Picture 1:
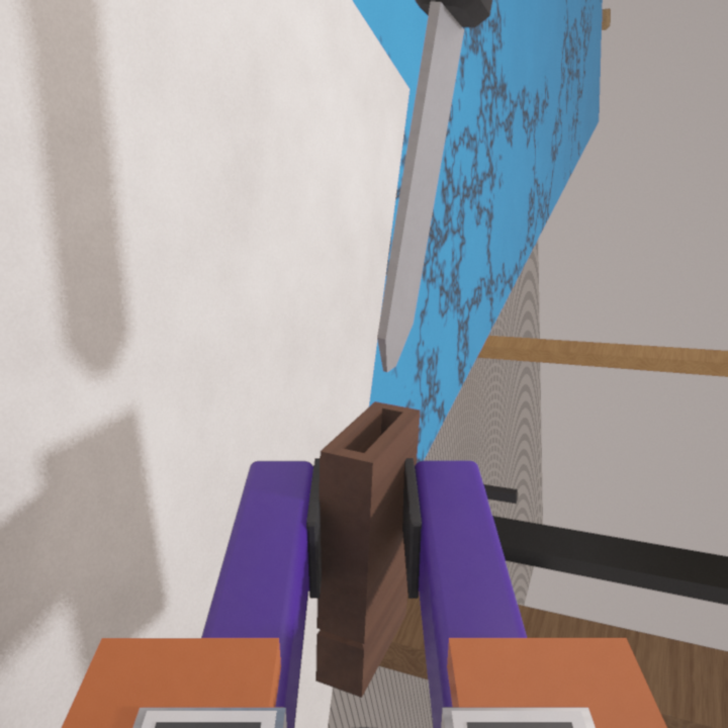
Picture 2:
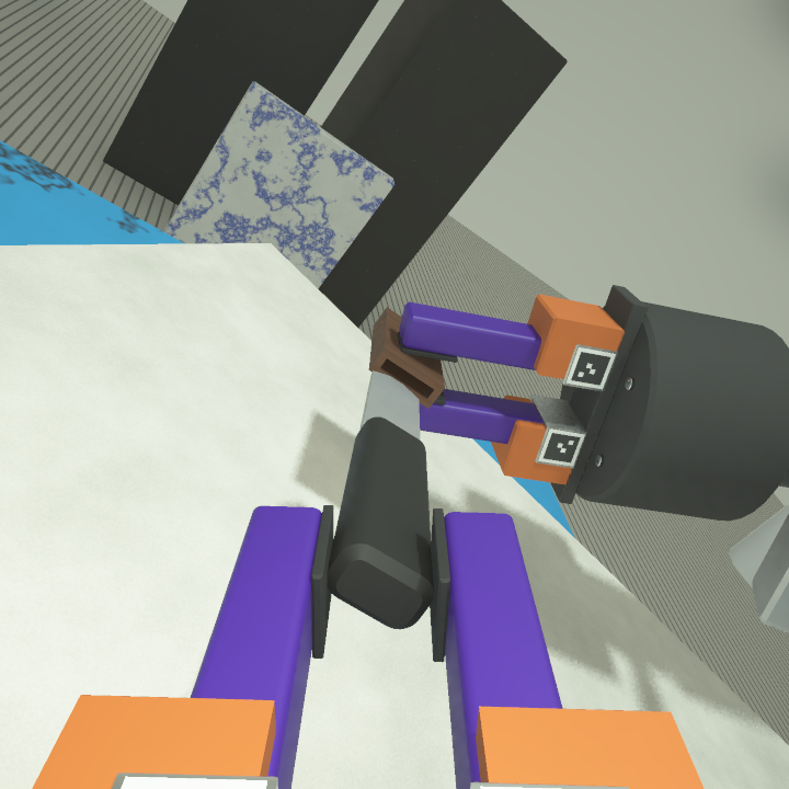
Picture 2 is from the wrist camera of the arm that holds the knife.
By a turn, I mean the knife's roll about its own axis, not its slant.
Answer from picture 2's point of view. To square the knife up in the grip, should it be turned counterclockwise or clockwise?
Counterclockwise
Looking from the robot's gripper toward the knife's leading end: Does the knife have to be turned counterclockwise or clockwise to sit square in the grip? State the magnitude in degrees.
31 degrees counterclockwise
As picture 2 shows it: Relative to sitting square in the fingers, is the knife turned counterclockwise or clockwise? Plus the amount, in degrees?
31 degrees clockwise
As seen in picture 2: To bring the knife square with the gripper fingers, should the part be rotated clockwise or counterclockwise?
Counterclockwise
